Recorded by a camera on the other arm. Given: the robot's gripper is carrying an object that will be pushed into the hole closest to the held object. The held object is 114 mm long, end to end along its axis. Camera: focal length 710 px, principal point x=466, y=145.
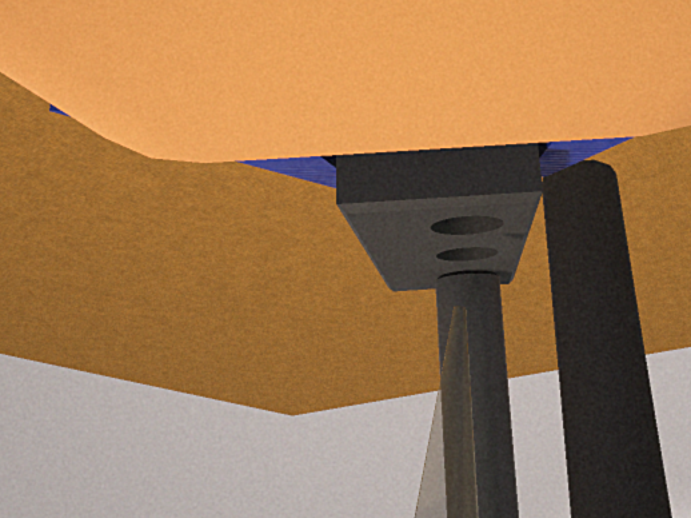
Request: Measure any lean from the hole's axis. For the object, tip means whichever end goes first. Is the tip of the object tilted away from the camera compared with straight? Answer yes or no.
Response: yes

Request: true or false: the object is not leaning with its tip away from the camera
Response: false

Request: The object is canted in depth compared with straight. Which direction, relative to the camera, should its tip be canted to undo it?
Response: Toward the camera

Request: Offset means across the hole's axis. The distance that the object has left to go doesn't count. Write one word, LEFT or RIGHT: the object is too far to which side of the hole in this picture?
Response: LEFT

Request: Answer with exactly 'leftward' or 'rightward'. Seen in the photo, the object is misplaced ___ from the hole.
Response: leftward

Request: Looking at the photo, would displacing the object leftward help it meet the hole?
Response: No

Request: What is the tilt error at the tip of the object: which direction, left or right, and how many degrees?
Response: Right, 7°

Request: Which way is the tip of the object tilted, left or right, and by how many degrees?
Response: Right, 7 degrees
